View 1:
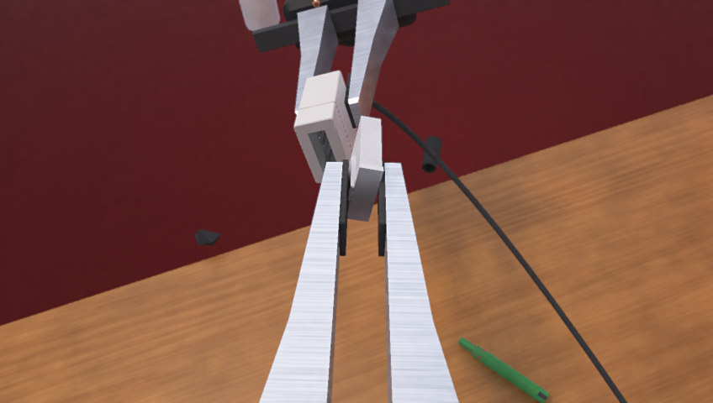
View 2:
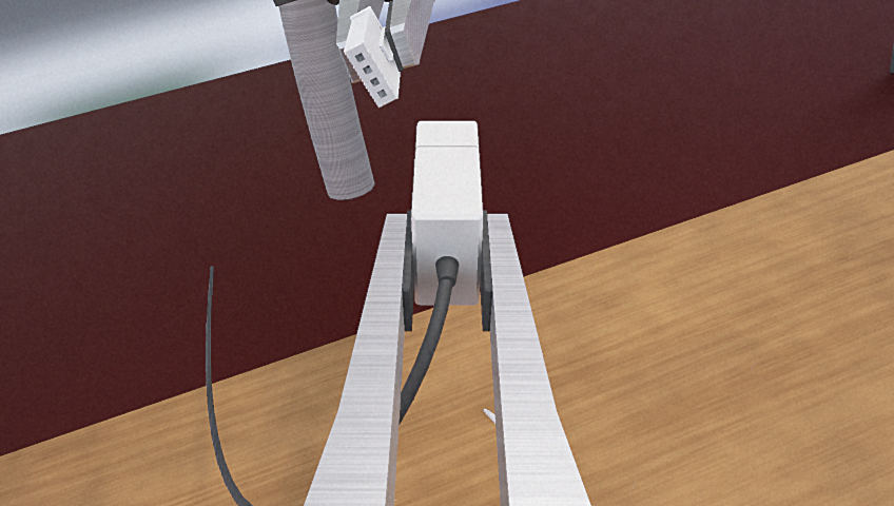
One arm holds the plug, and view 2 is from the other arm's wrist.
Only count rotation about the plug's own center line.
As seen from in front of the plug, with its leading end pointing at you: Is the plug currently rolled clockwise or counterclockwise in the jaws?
Counterclockwise

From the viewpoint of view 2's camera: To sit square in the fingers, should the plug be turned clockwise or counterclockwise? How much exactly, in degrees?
Clockwise, 11°

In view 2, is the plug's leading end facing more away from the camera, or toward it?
Toward

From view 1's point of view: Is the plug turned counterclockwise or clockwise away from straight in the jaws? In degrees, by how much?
Clockwise, 11°
